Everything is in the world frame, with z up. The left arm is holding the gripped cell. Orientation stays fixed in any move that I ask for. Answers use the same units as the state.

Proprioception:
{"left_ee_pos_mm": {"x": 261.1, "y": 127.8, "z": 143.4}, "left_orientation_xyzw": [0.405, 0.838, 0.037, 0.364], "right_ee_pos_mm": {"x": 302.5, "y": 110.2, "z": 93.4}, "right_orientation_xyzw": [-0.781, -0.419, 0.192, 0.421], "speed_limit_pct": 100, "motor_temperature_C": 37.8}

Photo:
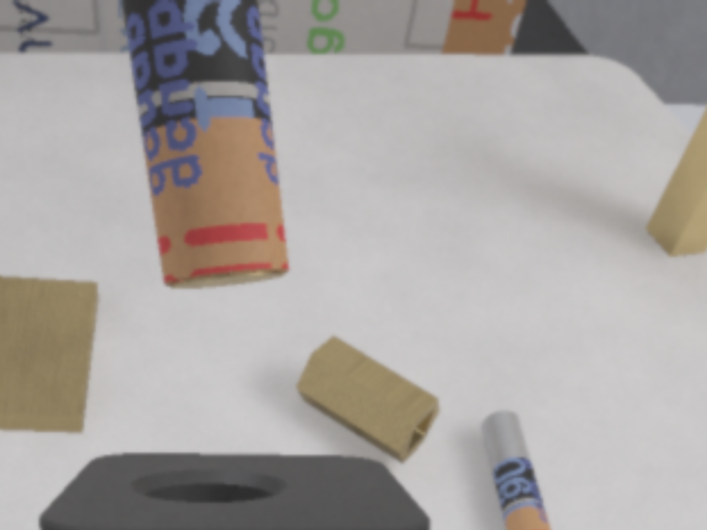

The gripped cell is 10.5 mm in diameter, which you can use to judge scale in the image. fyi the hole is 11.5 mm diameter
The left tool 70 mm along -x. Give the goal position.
{"x": 191.1, "y": 127.8, "z": 143.4}
